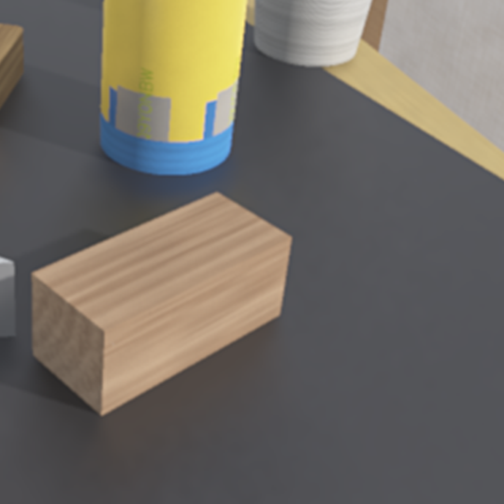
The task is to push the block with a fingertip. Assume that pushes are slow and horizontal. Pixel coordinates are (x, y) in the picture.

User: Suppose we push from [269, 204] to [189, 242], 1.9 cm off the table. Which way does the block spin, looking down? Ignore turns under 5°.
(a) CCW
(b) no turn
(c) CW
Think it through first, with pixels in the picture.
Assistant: In the picture, it goes mostly left.
The center of mass is at [163, 295]. Projected to the push's height, it's at [164, 284].
The push's line passes above the center of mass.
Pushing left, above the center of mass, turns it counterclockwise.
Answer: a
